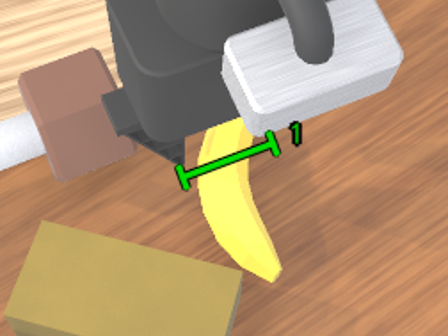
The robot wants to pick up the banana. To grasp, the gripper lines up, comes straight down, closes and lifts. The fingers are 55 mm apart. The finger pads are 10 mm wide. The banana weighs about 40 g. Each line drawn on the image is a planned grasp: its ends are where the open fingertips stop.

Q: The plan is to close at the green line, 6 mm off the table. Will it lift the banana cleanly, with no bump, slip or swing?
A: Yes
